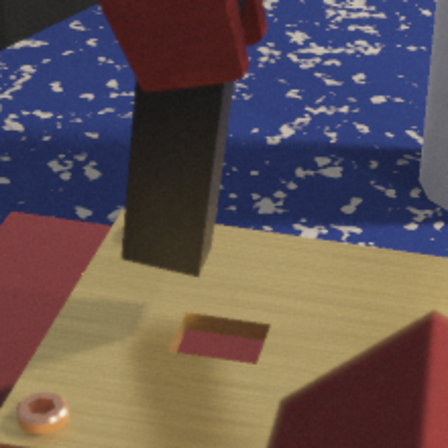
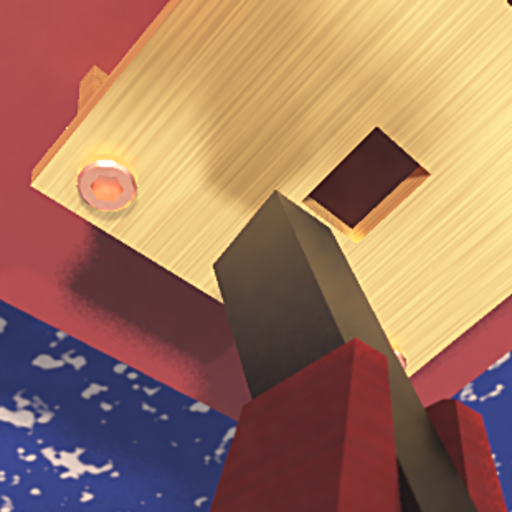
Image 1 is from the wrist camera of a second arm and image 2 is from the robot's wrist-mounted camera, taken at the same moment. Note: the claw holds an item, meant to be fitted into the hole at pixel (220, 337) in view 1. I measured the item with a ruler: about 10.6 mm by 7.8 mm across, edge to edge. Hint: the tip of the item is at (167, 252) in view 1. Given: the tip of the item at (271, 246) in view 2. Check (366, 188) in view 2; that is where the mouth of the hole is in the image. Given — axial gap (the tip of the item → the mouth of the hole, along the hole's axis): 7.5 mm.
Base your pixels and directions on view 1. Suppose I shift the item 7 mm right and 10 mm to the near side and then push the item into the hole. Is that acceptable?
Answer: No. Tilt the item's back end 7° left and 2° to the far side, pivoting on its tip. Then make that move, and push it straight in.

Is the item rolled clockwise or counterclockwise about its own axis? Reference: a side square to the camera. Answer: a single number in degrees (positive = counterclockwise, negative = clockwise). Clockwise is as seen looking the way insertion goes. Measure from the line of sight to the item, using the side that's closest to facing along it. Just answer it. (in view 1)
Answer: -11
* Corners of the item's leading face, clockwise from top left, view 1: (136, 228), (211, 246), (198, 277), (121, 259)
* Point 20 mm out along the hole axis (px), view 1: (219, 211)
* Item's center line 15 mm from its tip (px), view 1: (177, 158)
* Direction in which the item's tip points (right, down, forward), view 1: [-0.22, 0.75, 0.62]
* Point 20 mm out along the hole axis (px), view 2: (405, 298)
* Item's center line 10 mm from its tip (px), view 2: (292, 297)
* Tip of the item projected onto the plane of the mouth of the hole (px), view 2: (264, 207)
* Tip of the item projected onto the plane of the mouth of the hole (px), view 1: (169, 297)
